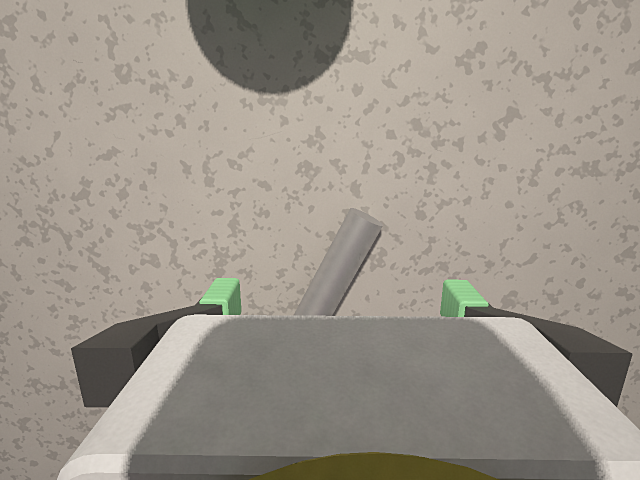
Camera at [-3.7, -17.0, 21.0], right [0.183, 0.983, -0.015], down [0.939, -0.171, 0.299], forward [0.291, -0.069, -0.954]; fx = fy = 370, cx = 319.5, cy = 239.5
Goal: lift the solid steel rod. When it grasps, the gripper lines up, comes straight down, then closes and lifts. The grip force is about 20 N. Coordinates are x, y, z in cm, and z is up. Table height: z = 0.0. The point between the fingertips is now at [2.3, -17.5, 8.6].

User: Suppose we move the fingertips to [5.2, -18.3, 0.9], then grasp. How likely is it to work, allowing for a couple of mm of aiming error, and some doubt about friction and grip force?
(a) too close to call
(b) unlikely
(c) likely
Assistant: a
